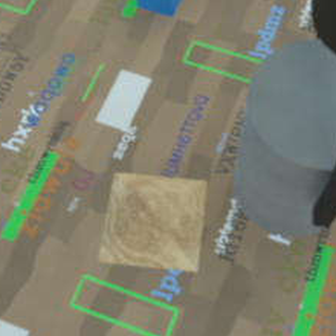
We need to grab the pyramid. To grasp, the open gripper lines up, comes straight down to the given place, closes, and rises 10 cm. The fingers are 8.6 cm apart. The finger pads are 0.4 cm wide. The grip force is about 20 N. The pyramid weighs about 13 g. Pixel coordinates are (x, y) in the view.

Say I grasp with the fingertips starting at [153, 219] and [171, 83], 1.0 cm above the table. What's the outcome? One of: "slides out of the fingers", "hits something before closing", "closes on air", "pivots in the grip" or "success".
hits something before closing
